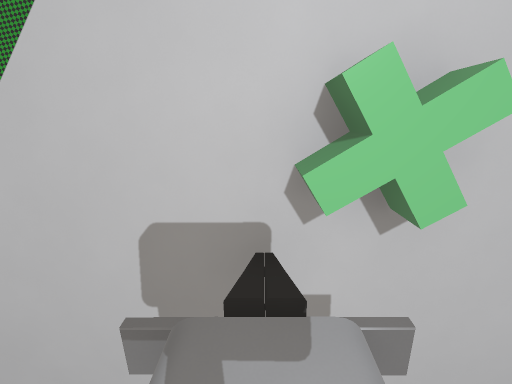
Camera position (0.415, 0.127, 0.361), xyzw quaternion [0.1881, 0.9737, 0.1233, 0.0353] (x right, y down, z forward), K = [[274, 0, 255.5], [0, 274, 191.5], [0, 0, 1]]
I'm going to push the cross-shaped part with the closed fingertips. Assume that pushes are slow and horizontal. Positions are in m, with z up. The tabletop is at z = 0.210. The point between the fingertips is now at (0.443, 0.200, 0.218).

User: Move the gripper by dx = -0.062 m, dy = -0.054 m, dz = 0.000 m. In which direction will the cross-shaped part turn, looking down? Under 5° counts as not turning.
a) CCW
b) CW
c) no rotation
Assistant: b
